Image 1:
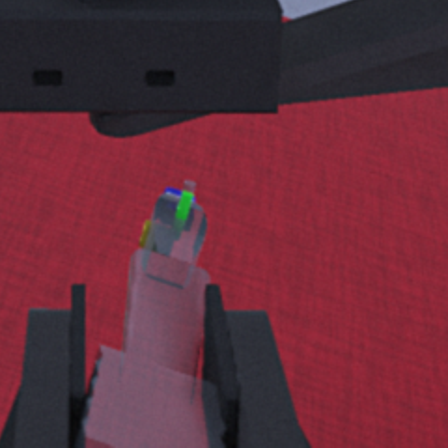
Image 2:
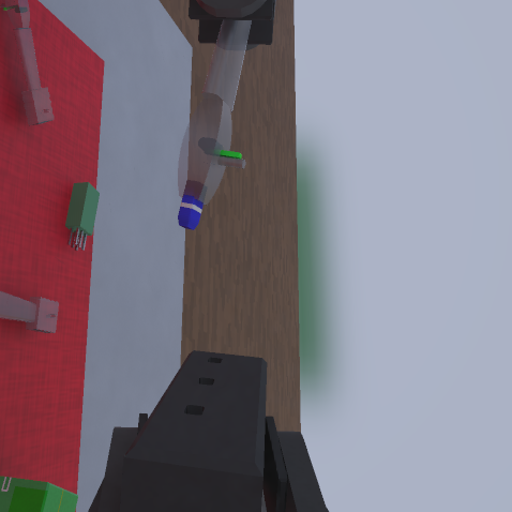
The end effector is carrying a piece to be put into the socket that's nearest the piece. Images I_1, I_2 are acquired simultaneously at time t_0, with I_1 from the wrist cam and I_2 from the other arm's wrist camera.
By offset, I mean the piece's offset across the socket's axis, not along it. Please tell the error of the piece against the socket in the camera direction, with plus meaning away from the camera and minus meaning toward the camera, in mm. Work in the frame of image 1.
+3 mm
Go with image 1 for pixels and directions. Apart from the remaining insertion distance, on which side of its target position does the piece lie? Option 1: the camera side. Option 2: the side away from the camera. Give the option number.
2
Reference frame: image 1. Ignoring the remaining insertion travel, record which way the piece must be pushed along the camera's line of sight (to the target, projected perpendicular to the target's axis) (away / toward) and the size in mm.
Toward, 3 mm
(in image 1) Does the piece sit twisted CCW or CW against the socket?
It sits twisted 15° CW.
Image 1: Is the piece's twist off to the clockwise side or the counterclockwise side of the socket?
clockwise
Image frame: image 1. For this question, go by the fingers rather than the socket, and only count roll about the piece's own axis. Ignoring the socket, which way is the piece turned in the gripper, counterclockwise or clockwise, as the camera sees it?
It's turned clockwise in the gripper.
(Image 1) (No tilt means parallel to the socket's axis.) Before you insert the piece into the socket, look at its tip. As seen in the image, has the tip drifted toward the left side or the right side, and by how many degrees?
The right side, 6 degrees
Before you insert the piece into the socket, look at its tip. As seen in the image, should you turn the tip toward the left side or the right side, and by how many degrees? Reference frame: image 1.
The left side, 6 degrees
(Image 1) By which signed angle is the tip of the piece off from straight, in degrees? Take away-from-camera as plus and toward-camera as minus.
+10°
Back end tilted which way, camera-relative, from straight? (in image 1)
Toward the camera.
